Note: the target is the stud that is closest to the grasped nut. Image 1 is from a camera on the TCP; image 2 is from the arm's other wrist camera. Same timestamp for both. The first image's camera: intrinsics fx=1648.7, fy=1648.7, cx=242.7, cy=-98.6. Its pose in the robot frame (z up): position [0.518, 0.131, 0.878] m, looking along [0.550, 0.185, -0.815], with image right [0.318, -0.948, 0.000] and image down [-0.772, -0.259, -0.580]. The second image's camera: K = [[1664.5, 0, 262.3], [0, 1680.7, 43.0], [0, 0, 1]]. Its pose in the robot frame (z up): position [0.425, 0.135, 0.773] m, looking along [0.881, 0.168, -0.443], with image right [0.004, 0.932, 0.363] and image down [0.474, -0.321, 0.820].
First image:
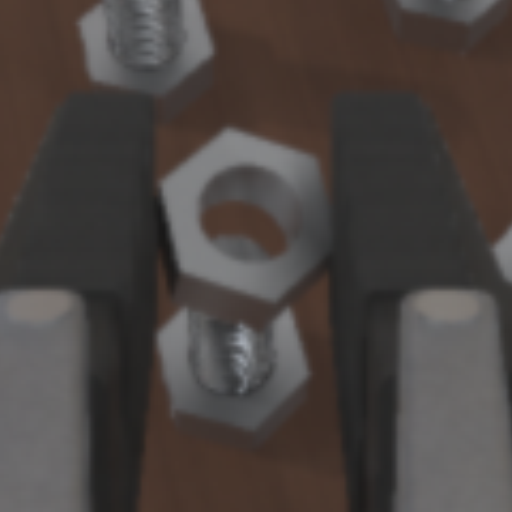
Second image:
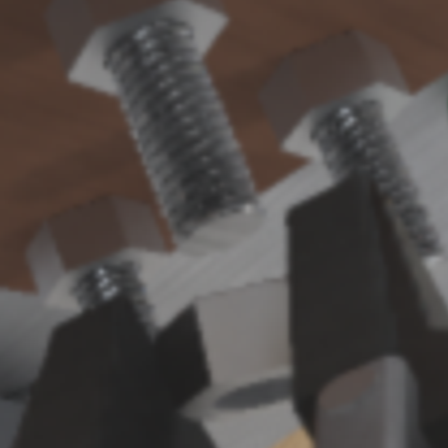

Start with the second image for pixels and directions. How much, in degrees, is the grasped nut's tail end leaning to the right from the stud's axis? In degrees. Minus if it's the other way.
-8

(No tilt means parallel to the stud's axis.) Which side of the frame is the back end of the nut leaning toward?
Left

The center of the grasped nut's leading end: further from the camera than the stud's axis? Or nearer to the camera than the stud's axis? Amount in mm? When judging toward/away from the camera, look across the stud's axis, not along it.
0.1 mm nearer
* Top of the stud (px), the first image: [231, 277]
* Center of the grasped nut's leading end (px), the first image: [237, 247]
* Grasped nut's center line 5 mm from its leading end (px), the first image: [244, 227]
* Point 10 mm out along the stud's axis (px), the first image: [230, 238]
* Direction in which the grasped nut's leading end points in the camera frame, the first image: [-0.15, 0.57, 0.81]
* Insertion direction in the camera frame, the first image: [0.00, 0.58, 0.81]
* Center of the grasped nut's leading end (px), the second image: [245, 310]
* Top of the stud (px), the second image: [222, 234]
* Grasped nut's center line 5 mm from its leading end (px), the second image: [256, 358]
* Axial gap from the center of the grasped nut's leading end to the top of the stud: 8.3 mm
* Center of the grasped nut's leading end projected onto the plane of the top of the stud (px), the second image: [215, 236]
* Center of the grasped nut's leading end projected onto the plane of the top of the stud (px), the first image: [237, 279]

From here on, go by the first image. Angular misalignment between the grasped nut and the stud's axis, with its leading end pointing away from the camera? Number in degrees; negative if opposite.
0

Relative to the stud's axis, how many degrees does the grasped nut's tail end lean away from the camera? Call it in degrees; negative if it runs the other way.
0
